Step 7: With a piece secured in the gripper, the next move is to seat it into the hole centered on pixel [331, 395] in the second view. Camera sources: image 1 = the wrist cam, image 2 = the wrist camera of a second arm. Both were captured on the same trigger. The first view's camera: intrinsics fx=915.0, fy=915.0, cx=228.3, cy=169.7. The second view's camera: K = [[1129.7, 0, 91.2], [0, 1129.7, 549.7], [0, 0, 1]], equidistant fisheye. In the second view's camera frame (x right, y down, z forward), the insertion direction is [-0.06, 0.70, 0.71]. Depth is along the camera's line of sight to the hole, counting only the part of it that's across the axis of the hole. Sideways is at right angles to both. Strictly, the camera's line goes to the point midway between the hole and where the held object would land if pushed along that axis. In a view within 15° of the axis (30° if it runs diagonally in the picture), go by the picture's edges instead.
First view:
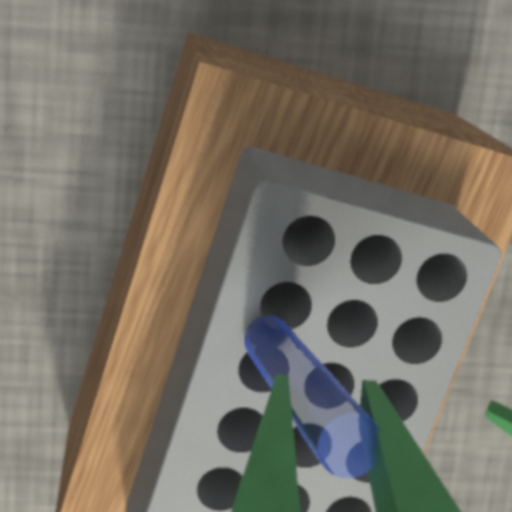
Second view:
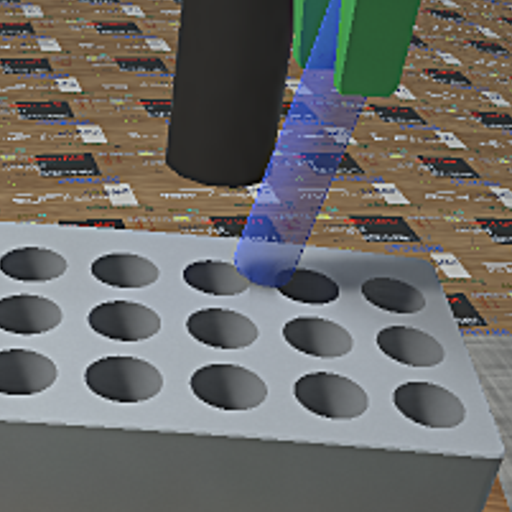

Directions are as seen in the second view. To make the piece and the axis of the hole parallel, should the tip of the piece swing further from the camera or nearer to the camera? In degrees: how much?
0.1 degrees nearer

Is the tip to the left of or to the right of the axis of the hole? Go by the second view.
Left

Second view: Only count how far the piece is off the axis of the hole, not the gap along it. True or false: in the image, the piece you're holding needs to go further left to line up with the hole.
False

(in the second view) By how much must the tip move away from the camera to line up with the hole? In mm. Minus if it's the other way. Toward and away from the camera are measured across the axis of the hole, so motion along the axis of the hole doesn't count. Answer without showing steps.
-36.2

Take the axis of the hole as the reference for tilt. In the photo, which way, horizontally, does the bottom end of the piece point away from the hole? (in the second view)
Left

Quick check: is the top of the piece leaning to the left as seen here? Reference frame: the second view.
No.
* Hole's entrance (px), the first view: [417, 340]
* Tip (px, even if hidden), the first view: [266, 338]
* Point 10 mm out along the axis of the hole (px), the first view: [428, 357]
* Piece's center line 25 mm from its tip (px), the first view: [290, 368]
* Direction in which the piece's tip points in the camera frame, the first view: [-0.18, -0.10, 0.98]
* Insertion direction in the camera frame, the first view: [-0.09, -0.25, 0.96]
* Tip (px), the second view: [261, 270]
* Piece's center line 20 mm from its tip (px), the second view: [293, 189]
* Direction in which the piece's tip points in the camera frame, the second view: [-0.23, 0.65, 0.72]
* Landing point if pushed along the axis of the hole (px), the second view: [260, 275]
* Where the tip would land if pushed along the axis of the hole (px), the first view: [266, 336]

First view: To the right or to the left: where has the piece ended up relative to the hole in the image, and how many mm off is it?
To the left, 35.2 mm

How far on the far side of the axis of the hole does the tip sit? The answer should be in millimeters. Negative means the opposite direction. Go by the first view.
-19.8
